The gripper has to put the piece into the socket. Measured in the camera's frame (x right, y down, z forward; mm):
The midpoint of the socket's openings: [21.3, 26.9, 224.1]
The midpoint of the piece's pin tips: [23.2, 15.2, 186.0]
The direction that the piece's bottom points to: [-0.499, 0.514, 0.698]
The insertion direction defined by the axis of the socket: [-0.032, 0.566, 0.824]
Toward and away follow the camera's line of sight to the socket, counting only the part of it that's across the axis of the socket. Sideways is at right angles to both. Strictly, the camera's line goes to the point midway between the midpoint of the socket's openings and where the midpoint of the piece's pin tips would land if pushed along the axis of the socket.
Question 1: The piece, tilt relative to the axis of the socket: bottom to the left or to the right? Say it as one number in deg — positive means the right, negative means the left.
-26.4

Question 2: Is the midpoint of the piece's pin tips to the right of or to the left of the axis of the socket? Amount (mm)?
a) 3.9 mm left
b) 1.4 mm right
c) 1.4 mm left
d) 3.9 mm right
d

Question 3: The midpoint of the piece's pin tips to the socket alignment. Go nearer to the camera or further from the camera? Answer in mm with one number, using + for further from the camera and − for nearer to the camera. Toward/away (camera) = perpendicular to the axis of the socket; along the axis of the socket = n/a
11.3

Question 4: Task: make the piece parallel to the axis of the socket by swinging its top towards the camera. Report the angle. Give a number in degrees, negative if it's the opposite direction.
10.0
